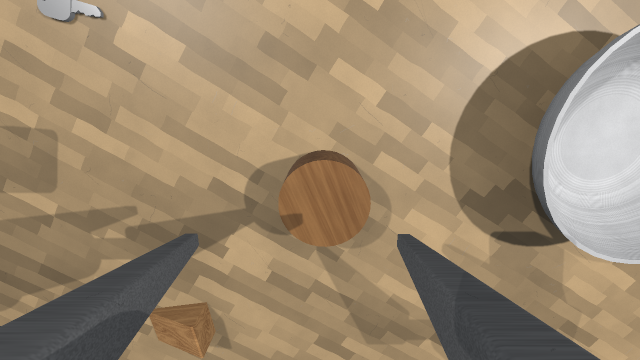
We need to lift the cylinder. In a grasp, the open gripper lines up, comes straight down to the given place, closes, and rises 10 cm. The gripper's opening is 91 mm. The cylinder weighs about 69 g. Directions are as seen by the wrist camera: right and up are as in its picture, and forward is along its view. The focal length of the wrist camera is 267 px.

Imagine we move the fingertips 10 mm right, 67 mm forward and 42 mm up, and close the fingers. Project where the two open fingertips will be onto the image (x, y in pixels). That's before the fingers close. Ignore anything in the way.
(256, 159) and (384, 160)

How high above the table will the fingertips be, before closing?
20 mm

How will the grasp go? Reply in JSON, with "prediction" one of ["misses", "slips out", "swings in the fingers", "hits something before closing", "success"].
{"prediction": "slips out"}

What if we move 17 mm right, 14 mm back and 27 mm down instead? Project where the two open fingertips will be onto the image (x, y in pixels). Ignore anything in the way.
(223, 315) and (448, 315)

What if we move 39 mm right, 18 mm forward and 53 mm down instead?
(288, 332) and (461, 332)

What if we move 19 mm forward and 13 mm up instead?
(214, 206) and (387, 207)

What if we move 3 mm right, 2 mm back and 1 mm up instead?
(202, 237) and (403, 238)
